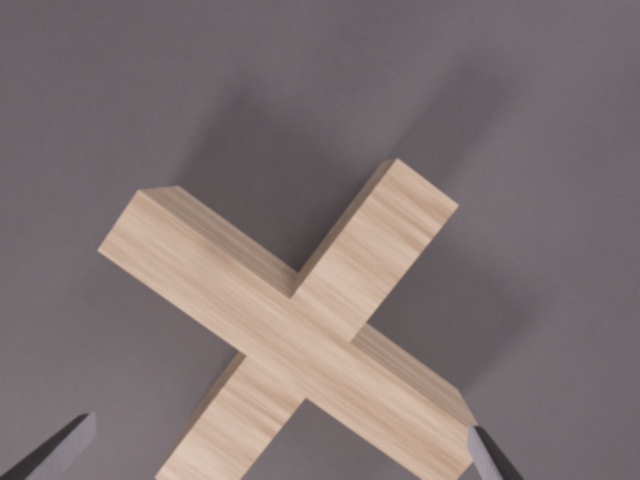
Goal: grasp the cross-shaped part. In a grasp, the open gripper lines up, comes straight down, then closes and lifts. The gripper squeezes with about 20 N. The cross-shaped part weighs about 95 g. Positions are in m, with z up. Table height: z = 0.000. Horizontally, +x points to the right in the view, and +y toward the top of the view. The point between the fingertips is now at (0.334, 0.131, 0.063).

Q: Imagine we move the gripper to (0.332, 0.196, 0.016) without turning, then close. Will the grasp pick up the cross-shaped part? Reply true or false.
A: false
